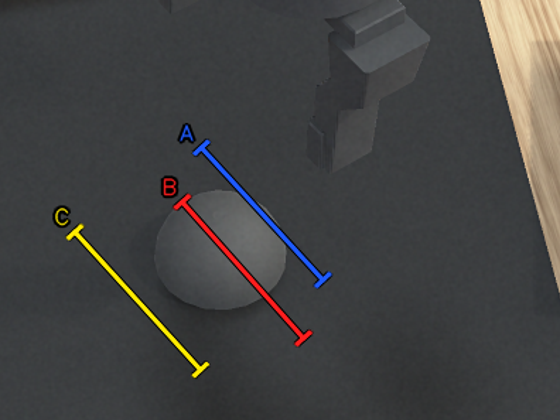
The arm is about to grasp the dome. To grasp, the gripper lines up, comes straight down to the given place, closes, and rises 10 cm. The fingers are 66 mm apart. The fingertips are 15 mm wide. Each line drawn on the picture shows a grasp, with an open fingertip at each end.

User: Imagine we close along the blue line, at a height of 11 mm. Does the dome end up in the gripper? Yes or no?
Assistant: No
